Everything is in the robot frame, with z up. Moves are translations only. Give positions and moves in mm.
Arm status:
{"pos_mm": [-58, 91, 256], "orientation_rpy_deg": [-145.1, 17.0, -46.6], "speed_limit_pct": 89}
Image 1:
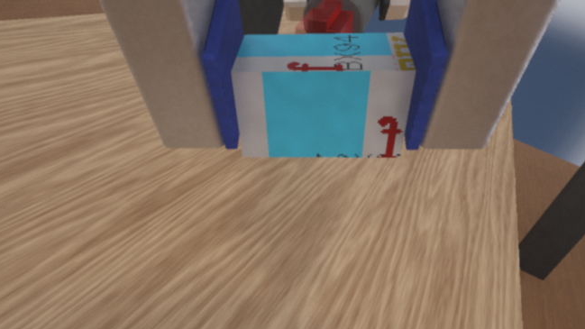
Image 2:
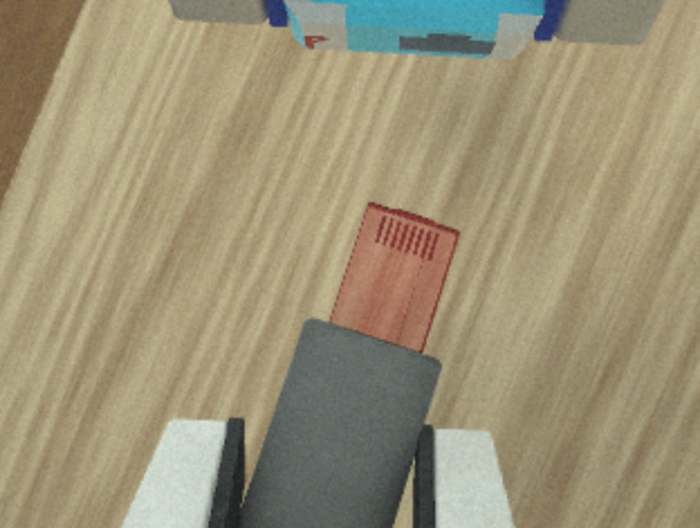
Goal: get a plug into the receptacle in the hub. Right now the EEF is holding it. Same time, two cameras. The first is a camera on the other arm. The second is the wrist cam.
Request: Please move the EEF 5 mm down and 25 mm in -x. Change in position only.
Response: [-25, 0, -5]
